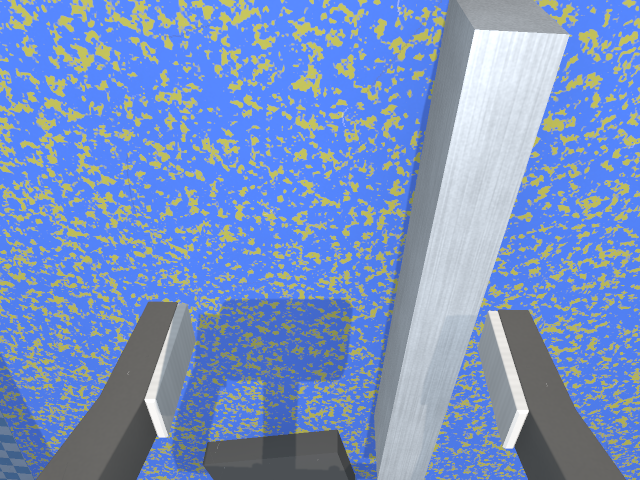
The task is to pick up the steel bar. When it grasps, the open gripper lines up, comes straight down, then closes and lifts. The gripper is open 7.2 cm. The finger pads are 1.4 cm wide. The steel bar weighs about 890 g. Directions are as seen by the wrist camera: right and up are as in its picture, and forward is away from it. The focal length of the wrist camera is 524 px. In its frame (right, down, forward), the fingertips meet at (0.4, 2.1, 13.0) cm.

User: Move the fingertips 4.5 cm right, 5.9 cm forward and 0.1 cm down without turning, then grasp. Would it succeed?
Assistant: Yes

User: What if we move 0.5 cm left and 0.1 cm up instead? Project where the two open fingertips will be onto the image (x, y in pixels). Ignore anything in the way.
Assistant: (173, 318) and (462, 325)

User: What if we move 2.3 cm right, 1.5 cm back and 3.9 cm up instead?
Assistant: (281, 156) and (612, 161)
